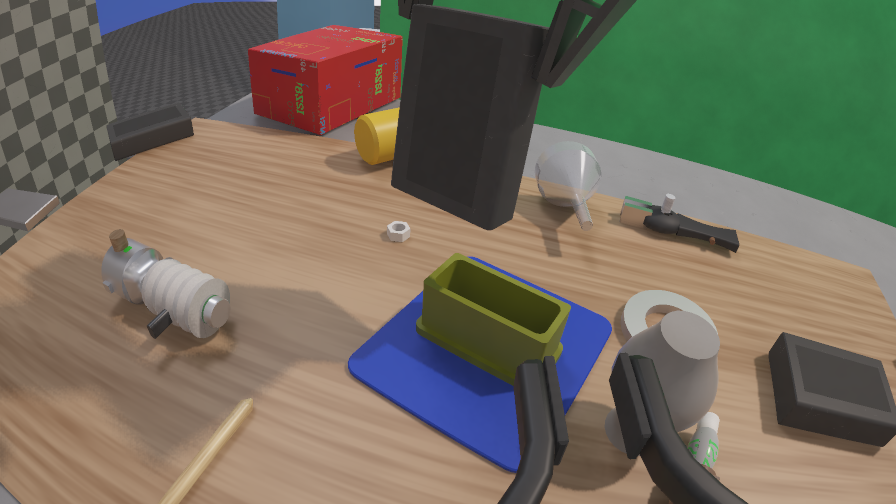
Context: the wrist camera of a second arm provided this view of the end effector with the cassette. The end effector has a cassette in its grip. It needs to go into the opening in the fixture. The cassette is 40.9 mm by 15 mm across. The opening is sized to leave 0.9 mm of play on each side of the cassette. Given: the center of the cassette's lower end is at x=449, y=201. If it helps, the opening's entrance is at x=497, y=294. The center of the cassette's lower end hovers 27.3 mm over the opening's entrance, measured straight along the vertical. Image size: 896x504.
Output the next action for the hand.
Tilt the cassette's tail end 3° to the left and 8° nearer to the camera, pivoting on its lower end. Twist it 4° anticlockwise, as seen from its tail end. Move the cassette 19.7 mm to the right and 10.8 mm nearer to the camera. Then slide it straight in.
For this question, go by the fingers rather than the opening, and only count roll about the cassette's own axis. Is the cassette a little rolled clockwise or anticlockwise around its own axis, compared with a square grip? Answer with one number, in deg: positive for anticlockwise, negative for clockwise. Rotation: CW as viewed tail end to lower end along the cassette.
-1
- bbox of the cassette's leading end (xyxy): [389, 176, 512, 231]
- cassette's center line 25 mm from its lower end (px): x=461, y=127
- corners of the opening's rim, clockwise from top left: x=431, y=281, x=458, y=257, x=563, y=307, x=542, y=336
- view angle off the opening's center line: 48°
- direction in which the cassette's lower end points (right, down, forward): [-0.15, 0.86, 0.50]
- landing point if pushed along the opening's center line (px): x=444, y=266
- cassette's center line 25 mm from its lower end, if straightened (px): x=455, y=130
